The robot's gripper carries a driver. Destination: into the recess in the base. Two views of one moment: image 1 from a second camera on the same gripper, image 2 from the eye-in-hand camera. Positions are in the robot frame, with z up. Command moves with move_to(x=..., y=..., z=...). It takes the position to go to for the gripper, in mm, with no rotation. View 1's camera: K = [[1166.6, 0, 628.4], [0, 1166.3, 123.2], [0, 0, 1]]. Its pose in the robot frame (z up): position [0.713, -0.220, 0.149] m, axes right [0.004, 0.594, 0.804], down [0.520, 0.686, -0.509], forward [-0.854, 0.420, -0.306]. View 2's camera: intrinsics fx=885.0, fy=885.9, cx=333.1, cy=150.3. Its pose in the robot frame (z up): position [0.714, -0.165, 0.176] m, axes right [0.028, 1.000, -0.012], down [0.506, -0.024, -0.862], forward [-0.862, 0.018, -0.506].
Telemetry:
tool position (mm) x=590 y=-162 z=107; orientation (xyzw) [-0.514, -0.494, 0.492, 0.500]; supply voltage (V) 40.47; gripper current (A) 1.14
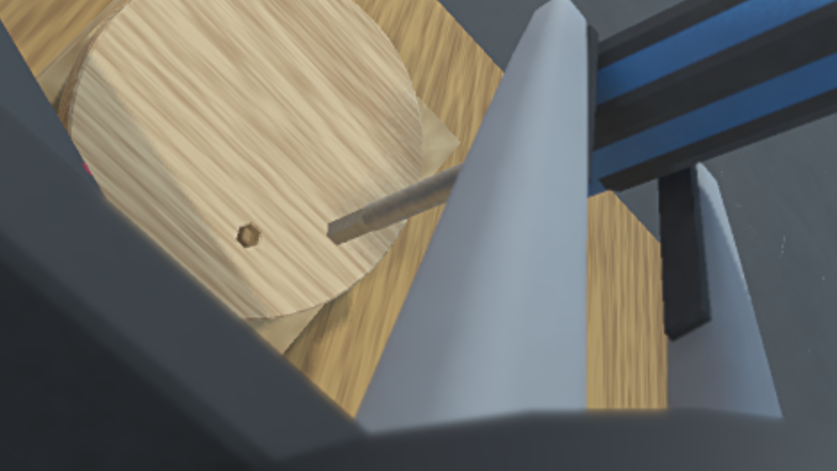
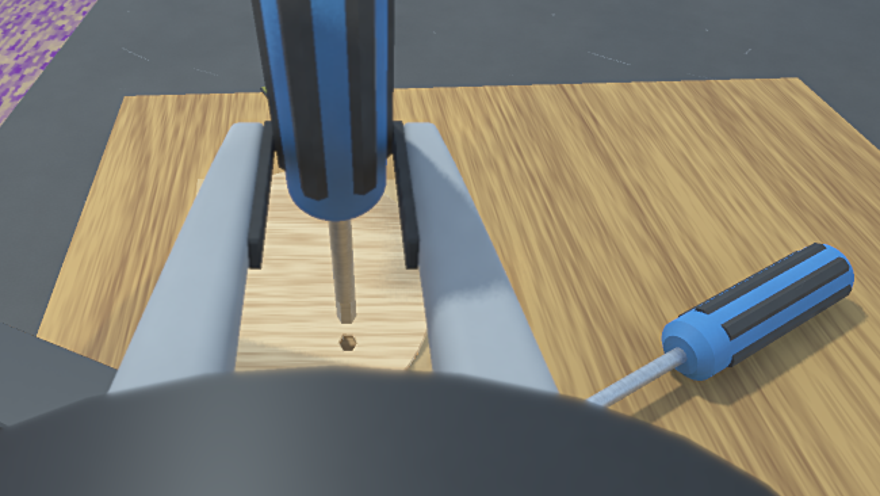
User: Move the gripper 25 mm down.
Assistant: move_to(x=590, y=-162, z=82)
